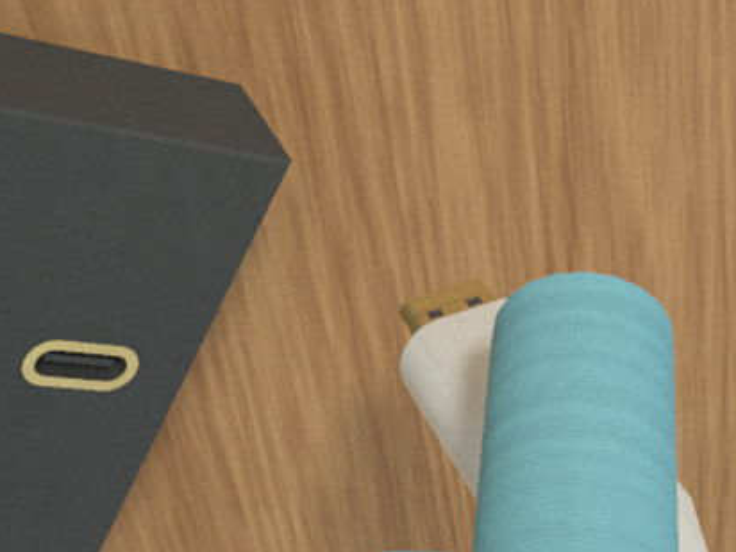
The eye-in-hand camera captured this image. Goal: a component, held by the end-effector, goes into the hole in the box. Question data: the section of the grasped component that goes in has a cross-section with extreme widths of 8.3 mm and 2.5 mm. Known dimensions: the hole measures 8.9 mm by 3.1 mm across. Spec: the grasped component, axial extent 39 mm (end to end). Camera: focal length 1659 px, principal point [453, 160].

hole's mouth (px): [81, 365]
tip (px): [441, 298]
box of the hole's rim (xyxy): [33, 349, 127, 381]
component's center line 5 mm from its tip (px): [463, 329]
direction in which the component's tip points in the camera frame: [-0.38, -0.47, 0.79]
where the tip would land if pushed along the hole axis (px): [392, 229]
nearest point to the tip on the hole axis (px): [116, 446]
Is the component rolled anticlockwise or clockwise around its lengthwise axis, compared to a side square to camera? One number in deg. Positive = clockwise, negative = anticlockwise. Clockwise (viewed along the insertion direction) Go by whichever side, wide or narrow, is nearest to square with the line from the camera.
23
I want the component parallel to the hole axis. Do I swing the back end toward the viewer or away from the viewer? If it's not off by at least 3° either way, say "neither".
away
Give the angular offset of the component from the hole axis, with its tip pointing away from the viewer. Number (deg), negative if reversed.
7
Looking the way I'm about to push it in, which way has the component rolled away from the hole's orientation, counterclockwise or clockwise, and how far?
Counterclockwise, 32°.
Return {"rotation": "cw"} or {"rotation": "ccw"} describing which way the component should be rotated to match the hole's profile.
{"rotation": "cw"}
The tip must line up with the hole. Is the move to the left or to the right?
left
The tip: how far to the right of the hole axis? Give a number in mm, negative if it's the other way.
30.5
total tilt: 7°
